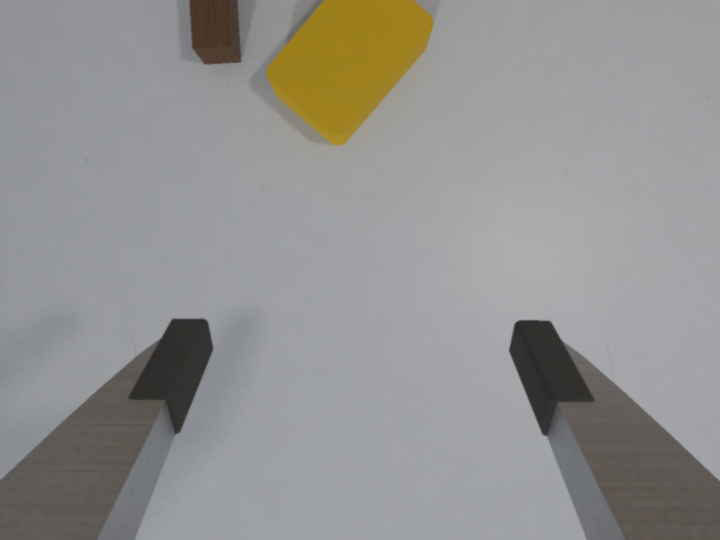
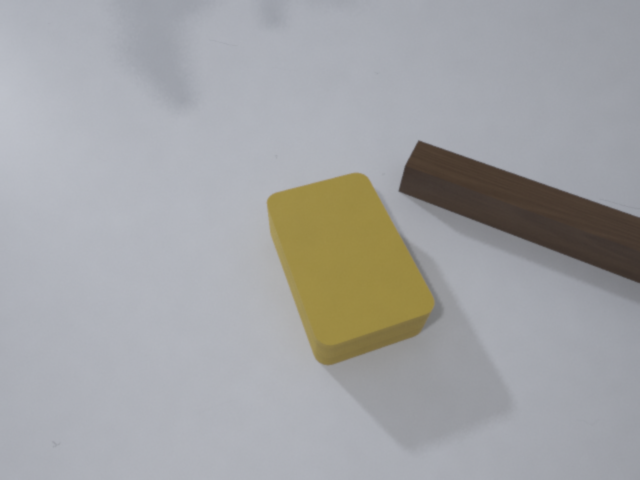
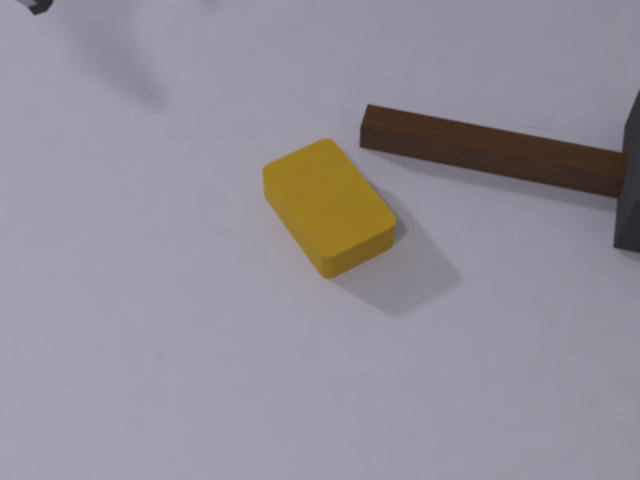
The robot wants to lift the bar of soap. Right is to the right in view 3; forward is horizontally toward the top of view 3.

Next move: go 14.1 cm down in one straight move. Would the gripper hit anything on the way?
No
